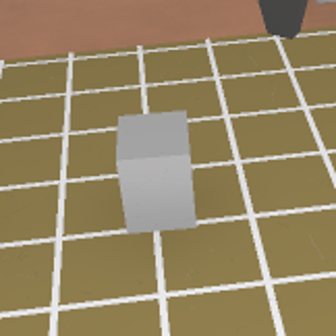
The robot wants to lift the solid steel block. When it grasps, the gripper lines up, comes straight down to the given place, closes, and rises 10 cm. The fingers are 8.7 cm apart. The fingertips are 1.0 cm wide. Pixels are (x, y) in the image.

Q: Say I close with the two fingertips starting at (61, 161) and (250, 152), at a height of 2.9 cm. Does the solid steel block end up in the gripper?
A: Yes.
